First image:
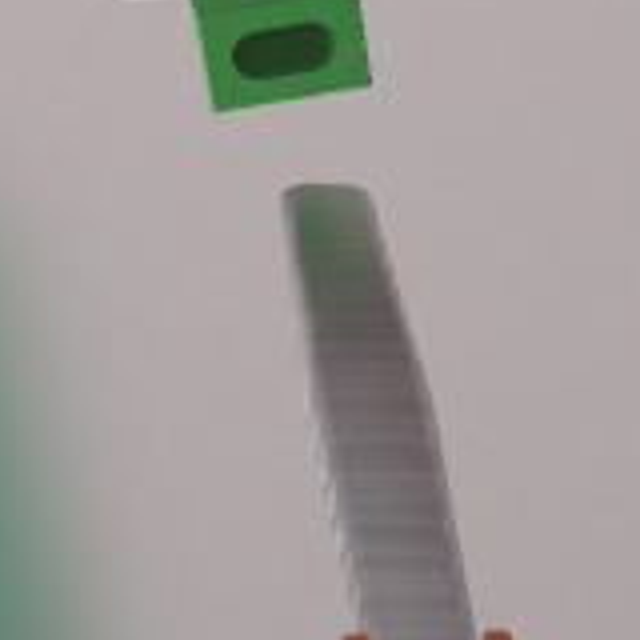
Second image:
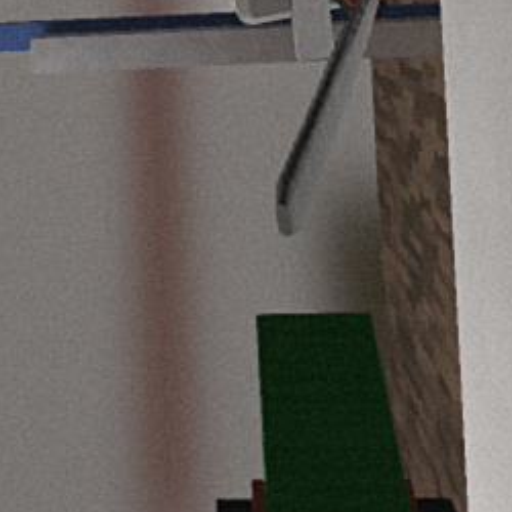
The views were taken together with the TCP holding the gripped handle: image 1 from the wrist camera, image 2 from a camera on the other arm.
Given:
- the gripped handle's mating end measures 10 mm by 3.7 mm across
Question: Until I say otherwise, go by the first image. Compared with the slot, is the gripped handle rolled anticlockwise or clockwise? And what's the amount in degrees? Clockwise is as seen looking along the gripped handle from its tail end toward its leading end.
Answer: Clockwise, 9°

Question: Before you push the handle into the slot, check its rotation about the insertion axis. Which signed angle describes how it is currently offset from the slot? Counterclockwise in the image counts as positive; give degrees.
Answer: -9°

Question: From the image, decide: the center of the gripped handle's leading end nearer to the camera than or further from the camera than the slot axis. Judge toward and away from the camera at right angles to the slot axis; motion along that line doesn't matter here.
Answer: Further

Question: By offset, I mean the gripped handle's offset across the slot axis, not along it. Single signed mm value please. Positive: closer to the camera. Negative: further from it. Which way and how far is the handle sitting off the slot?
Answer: -2

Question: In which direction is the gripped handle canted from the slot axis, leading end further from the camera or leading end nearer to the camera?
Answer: Further

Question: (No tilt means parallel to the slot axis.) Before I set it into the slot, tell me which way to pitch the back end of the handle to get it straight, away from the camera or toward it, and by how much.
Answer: Away from the camera by 18°
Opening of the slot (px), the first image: [284, 51]
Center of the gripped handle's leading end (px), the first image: [323, 193]
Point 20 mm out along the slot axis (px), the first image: [309, 139]
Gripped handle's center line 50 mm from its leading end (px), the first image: [360, 369]
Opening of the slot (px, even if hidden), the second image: [313, 369]
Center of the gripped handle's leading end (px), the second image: [283, 220]
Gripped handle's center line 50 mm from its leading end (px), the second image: [342, 70]
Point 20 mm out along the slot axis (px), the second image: [299, 257]
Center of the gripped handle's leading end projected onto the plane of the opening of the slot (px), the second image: [299, 369]
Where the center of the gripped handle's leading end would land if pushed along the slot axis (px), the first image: [286, 63]

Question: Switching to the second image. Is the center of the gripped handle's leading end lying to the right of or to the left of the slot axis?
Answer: Left

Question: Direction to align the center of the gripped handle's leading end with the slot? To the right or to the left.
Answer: Right
